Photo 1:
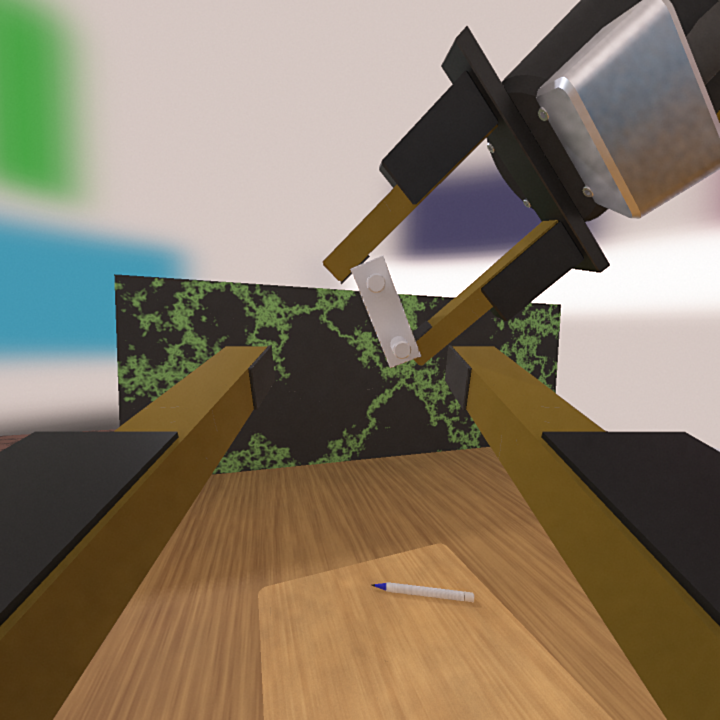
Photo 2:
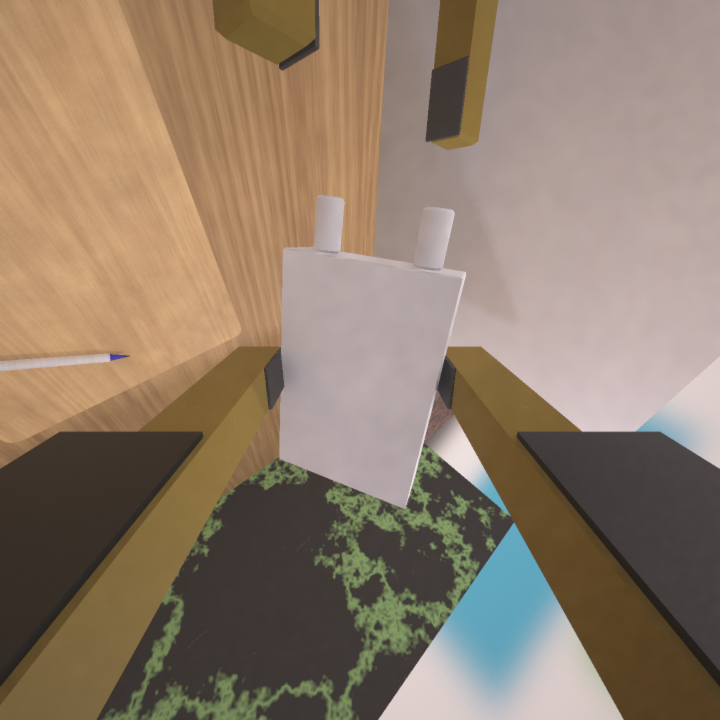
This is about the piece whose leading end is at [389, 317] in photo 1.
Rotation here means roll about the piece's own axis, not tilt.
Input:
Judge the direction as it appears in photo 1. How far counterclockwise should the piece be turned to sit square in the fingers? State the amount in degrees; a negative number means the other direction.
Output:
21
